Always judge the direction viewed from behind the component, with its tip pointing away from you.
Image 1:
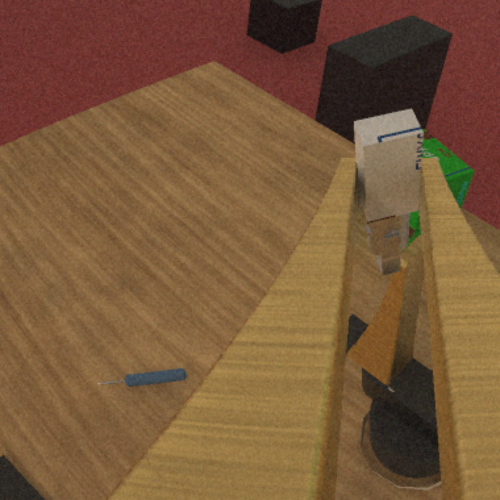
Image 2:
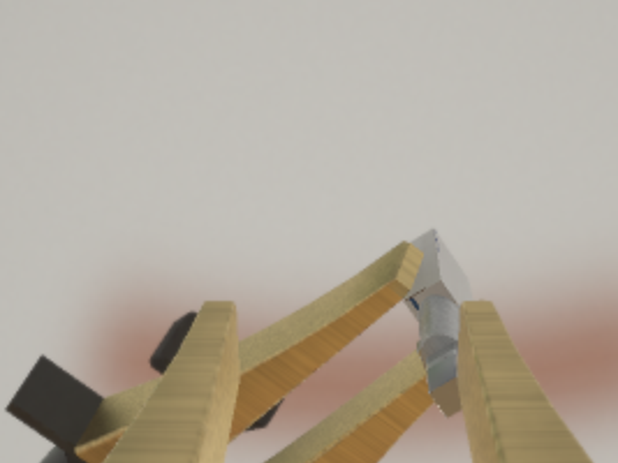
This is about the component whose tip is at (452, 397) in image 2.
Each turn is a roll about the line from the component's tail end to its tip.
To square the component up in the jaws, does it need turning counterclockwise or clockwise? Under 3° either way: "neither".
Clockwise
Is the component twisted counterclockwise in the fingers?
Yes
